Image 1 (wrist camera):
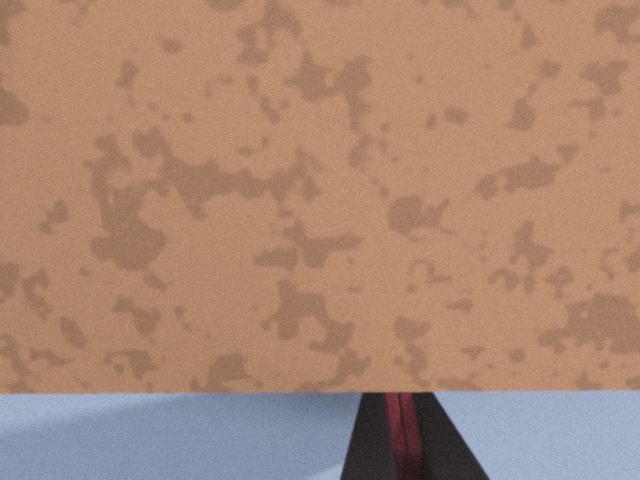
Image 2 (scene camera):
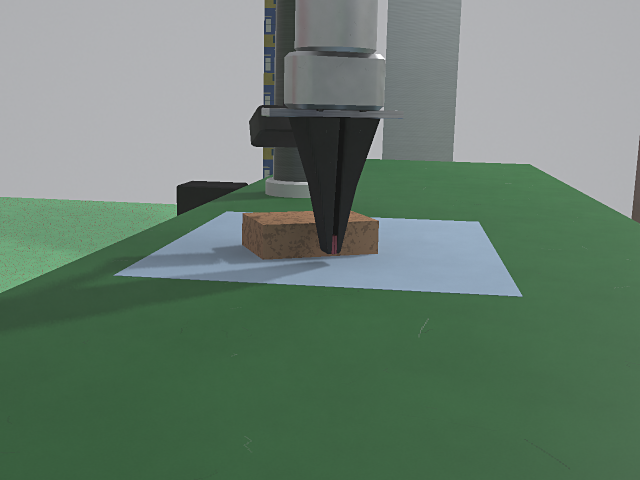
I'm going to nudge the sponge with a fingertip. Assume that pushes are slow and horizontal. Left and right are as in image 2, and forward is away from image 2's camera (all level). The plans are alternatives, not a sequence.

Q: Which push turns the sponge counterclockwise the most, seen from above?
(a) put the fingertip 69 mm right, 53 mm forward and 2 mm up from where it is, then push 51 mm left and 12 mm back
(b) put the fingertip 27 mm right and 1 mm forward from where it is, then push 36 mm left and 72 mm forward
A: (b)

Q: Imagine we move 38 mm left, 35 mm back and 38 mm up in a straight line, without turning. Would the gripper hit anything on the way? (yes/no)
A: no

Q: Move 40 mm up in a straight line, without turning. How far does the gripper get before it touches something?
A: All the way

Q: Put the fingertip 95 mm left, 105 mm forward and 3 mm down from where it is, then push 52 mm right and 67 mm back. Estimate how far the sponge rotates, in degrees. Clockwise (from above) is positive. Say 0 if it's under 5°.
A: -33

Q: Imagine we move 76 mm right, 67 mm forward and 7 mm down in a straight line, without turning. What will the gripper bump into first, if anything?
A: The sponge

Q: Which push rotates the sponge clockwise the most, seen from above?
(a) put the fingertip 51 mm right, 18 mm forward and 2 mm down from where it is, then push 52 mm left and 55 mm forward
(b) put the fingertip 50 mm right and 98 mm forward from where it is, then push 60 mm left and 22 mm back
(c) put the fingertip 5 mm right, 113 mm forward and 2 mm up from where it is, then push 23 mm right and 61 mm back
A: (c)
